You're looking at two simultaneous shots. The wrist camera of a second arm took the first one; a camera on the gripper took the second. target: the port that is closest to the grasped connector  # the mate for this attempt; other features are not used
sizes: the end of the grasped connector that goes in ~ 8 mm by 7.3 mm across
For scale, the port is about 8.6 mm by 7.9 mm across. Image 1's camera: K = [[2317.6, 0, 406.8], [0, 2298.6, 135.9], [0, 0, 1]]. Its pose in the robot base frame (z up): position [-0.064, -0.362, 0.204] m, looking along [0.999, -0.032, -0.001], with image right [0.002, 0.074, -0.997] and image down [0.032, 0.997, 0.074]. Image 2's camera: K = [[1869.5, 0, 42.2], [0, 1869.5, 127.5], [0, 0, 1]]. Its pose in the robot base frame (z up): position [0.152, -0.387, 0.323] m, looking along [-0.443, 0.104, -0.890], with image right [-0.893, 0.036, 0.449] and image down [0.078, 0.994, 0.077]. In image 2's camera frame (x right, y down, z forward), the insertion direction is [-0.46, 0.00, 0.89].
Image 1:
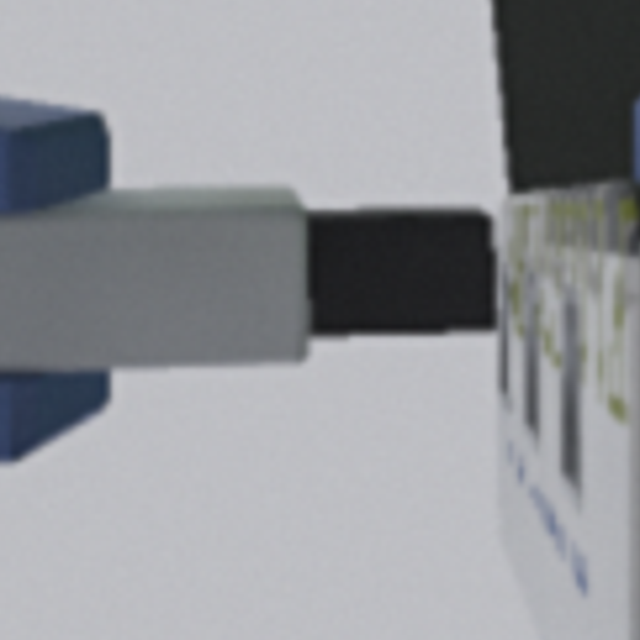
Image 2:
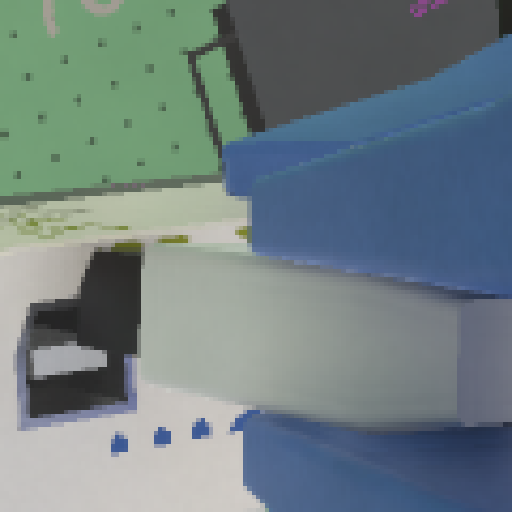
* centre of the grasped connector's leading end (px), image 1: (488, 266)
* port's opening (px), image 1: (505, 334)
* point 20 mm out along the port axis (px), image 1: (199, 333)
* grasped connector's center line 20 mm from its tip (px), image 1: (174, 274)
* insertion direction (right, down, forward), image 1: [1.00, 0.00, 0.02]
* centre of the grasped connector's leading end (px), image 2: (120, 296)
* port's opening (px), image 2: (74, 359)
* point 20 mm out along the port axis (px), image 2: (216, 391)
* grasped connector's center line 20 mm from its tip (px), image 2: (289, 323)
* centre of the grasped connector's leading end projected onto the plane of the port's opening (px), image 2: (111, 295)
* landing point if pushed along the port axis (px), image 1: (508, 266)

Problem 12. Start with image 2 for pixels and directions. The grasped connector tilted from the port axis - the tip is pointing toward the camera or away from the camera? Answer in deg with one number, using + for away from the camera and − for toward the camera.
-5

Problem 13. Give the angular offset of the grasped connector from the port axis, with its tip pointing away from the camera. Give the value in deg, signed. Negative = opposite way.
-5

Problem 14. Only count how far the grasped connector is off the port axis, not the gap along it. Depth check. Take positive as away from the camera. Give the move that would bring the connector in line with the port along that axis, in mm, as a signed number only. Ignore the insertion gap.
-2.2

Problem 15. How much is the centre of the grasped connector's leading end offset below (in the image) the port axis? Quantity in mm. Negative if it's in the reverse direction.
-5.4

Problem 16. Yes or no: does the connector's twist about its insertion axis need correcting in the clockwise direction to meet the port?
No

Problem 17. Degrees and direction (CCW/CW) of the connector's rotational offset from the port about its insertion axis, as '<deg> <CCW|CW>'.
6 CW

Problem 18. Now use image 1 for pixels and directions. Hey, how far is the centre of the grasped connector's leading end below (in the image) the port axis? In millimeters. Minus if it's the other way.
-4.4
